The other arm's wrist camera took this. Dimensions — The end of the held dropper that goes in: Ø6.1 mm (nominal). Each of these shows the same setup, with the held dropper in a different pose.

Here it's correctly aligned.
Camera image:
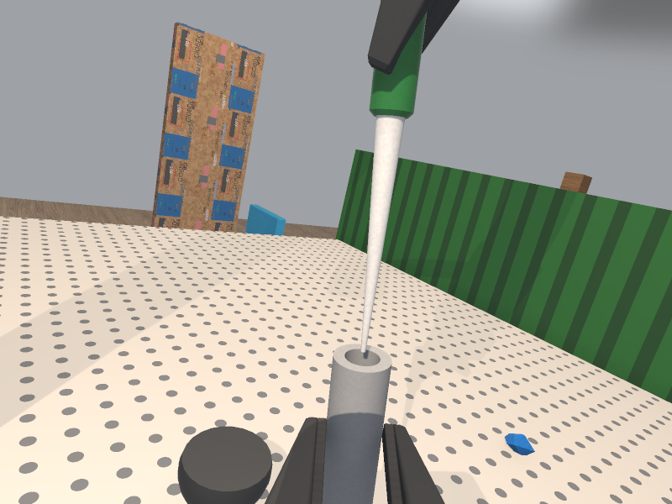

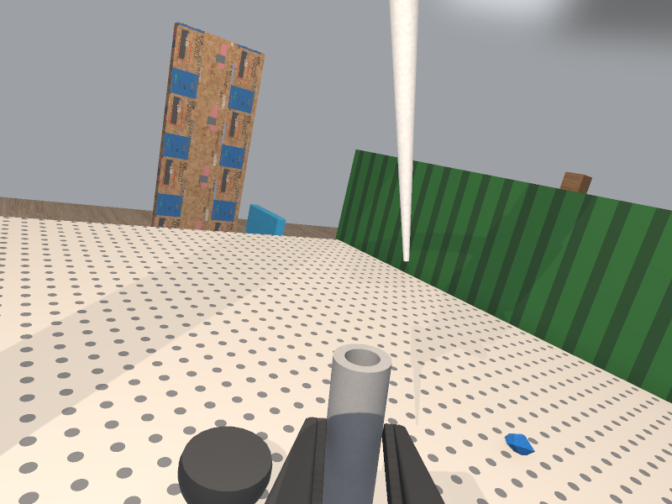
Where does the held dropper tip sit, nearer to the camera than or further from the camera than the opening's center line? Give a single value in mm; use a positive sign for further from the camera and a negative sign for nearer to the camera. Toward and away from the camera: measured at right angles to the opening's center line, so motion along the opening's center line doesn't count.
-4.1

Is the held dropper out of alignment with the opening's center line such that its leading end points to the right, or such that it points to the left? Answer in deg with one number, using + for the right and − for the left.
8

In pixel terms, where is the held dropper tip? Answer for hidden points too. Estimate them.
[406, 260]

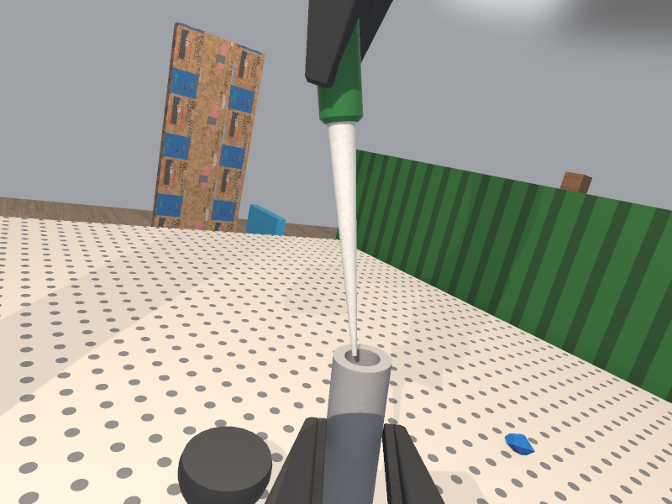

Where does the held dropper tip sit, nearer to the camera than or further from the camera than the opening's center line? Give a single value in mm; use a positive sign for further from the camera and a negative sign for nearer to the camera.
0.2

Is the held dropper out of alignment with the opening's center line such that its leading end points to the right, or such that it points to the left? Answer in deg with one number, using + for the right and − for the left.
9

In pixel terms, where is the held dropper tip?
[354, 354]

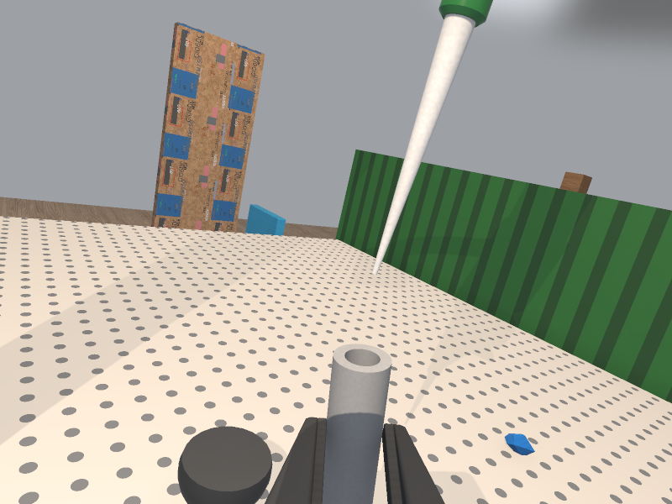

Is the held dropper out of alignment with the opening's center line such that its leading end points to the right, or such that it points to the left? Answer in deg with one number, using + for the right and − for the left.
-11

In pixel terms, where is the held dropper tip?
[374, 273]

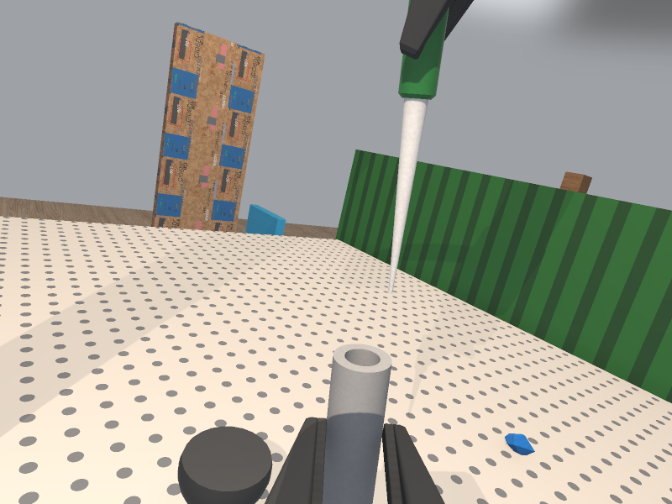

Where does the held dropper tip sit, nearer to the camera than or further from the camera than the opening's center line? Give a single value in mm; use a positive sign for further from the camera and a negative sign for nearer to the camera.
26.1

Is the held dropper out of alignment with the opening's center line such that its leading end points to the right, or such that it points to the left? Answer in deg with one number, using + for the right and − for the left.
0

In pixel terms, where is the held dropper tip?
[390, 292]

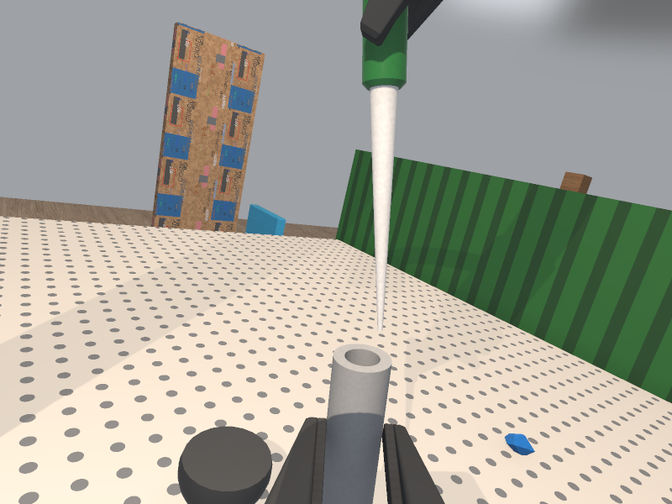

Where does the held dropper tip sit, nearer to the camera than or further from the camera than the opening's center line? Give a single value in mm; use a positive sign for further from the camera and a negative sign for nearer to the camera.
-0.4

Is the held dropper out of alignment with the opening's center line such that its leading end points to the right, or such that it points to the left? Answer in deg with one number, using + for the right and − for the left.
6

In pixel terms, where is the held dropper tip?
[380, 330]

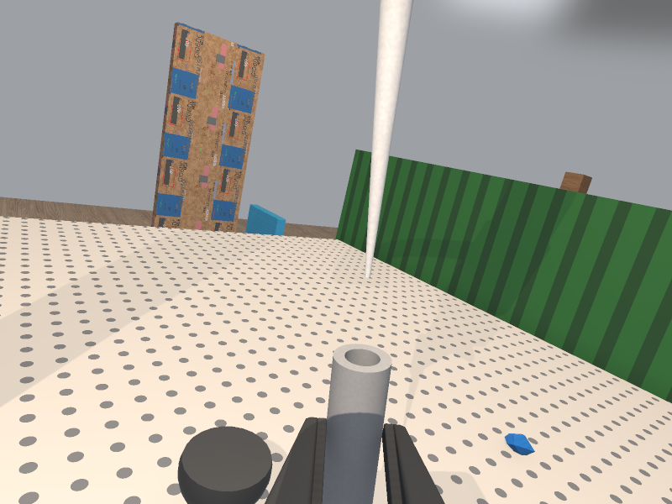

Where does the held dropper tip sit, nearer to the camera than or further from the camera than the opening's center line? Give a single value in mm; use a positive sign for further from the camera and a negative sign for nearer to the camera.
-6.3

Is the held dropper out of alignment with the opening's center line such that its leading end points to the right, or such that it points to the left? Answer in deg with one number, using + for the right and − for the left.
0

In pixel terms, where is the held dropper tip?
[367, 276]

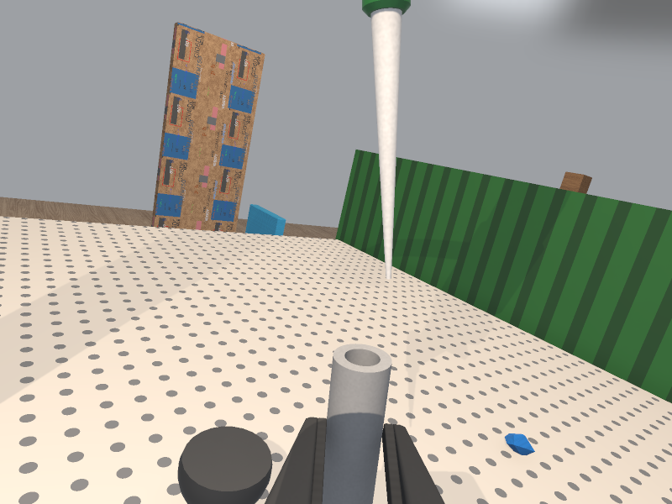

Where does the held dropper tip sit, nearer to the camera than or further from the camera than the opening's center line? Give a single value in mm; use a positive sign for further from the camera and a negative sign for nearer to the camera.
-0.7

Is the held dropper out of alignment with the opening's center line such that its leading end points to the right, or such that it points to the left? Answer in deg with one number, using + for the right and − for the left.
7

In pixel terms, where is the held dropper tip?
[388, 278]
